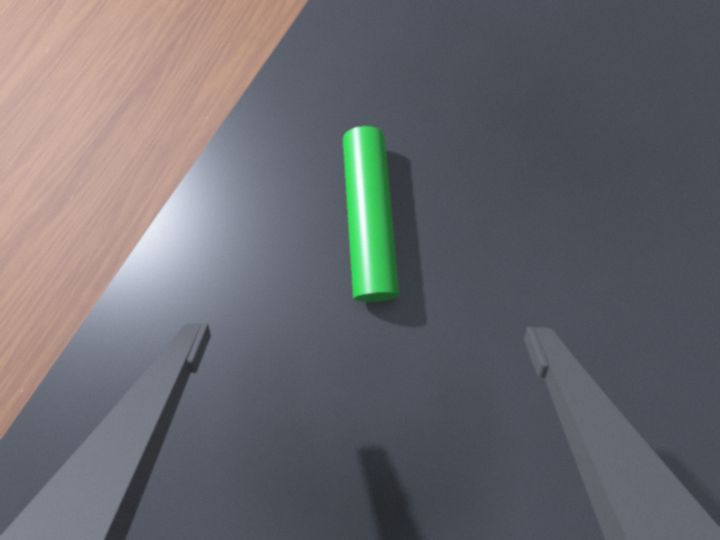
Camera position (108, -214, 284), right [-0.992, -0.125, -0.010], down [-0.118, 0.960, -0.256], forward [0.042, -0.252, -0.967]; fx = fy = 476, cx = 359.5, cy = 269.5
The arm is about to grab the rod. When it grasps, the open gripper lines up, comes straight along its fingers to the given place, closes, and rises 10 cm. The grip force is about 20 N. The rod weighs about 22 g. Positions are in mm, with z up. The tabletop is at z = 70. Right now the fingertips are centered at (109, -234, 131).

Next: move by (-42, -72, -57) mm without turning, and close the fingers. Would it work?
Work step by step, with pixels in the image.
Open fingertips: (365, 204) and (580, 206)
Their height above the table: 5 mm
Way in: a finger hits the rod at (364, 237).
Answer: No

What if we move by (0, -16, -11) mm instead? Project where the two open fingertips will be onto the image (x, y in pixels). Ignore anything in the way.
(229, 288) and (516, 291)

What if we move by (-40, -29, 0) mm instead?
(345, 256) and (649, 259)

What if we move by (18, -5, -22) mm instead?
(184, 316) and (456, 319)

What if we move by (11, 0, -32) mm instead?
(207, 336) and (469, 339)
